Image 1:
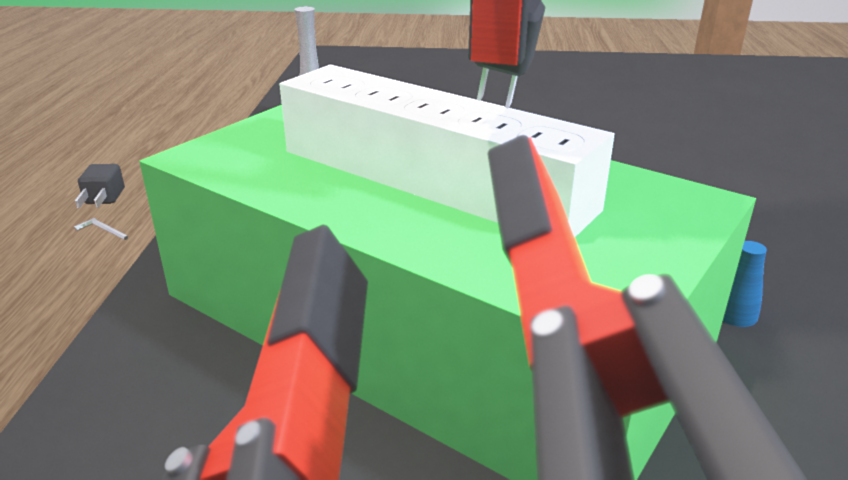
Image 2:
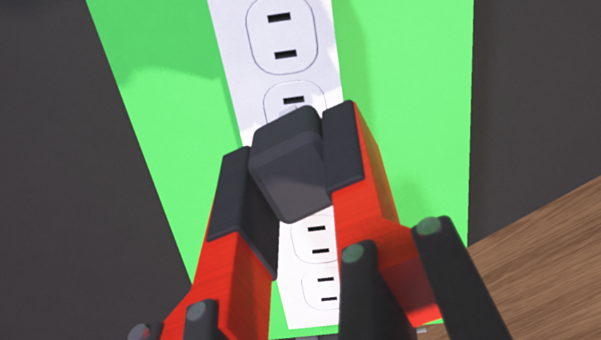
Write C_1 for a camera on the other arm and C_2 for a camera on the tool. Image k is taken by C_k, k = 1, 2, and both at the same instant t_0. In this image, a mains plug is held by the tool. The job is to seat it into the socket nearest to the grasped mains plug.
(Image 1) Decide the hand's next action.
Tilt the mains plug's tail end 8 degrees left and 8 degrees away from the camera, pivoting on its tip. Turn it 19 degrees clockwise, as seen from its tail end. Shift the mains plug 1.5 mm left and 1.5 mm away from the camera. Then slide it straight in.
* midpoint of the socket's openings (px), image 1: [489, 122]
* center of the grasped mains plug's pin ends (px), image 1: [494, 102]
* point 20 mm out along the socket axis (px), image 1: [491, 78]
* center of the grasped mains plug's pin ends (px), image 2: [297, 125]
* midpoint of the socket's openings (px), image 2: [296, 115]
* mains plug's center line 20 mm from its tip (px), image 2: [297, 147]
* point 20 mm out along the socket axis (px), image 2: [296, 146]
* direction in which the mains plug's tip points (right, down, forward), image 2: [-0.02, -0.41, 0.91]
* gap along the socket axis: 10.2 mm
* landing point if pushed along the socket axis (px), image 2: [297, 110]
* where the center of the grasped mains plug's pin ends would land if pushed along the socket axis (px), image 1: [492, 124]
